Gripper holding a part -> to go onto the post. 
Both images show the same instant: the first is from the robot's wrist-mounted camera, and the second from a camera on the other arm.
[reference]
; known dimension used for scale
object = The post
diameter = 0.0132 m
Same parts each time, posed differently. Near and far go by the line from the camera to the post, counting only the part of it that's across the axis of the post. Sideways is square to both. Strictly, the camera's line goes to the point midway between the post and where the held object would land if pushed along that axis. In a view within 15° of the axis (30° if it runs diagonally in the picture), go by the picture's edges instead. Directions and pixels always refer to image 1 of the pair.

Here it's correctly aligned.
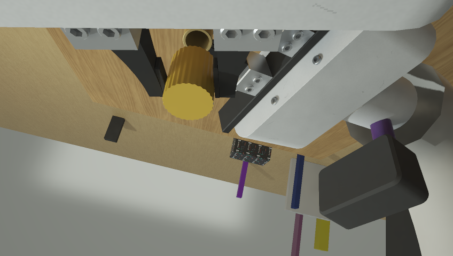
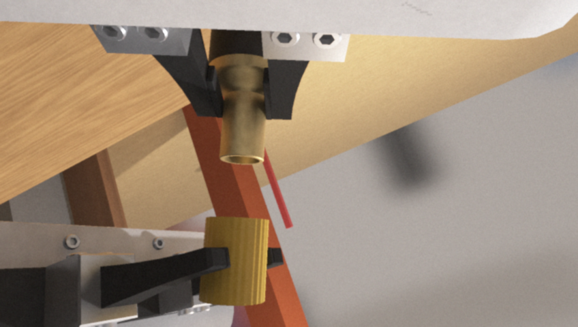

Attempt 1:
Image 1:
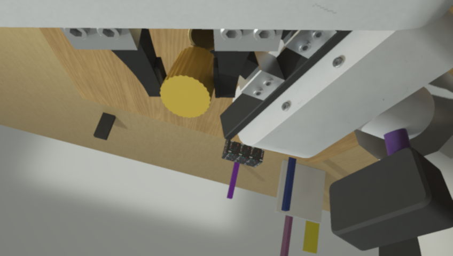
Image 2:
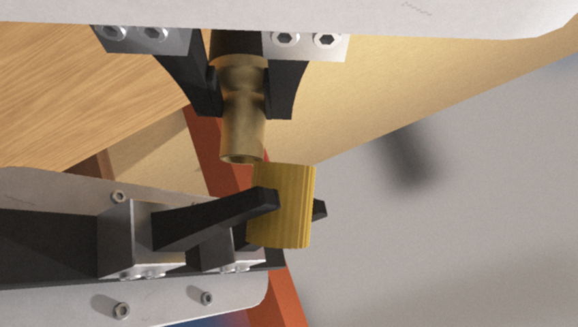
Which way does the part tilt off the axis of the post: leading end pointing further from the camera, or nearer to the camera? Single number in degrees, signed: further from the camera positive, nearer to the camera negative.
6.5

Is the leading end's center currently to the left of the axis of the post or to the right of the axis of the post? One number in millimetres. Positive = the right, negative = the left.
-1.4

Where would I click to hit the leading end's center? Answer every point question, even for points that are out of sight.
(197, 66)

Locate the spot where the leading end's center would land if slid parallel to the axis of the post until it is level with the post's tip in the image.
(197, 64)

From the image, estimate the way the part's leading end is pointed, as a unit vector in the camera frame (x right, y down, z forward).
[0.12, -0.65, 0.75]

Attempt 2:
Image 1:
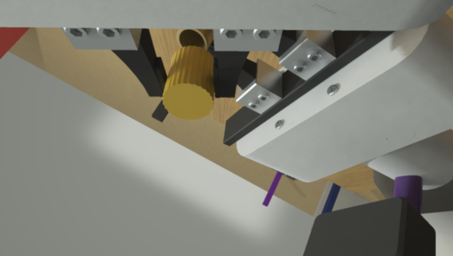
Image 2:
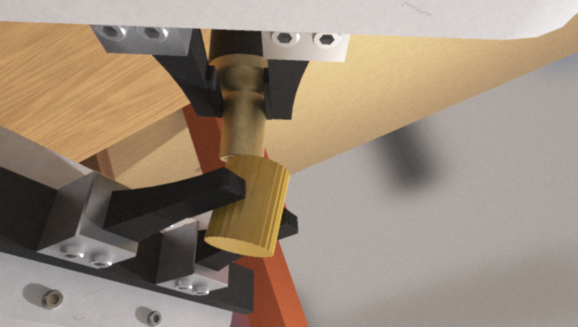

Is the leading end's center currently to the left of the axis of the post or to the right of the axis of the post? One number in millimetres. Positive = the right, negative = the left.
5.6

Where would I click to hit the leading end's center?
(193, 65)

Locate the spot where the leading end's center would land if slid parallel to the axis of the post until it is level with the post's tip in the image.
(197, 59)

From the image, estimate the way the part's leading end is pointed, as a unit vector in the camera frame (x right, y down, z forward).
[0.02, -0.75, 0.66]

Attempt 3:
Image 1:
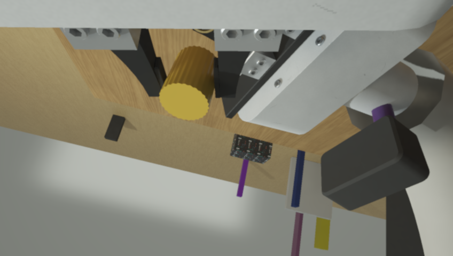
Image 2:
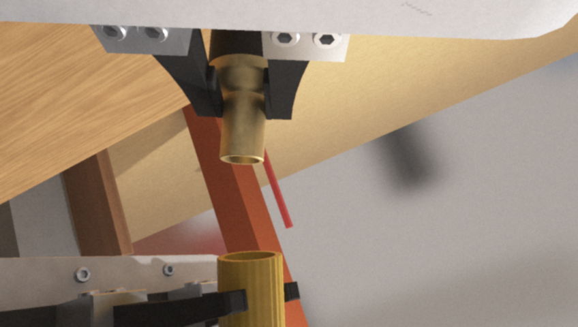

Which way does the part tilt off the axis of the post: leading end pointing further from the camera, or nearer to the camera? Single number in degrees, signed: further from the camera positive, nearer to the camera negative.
-2.0

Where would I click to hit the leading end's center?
(198, 65)

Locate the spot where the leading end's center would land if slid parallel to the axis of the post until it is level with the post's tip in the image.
(202, 29)

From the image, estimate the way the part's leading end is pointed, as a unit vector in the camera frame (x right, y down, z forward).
[0.16, -0.74, 0.65]
